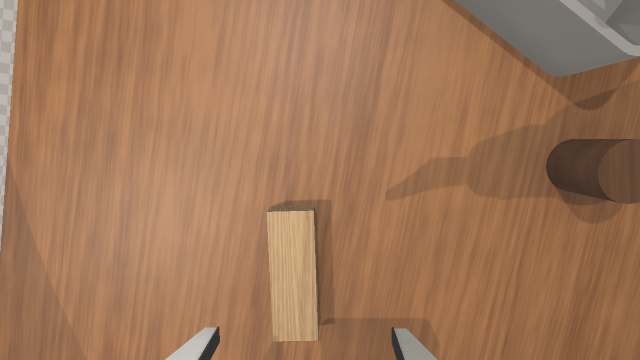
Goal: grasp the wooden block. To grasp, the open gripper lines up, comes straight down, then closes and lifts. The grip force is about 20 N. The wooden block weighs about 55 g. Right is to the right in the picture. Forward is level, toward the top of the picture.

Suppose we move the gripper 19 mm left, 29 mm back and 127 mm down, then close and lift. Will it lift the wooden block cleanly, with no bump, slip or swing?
No.
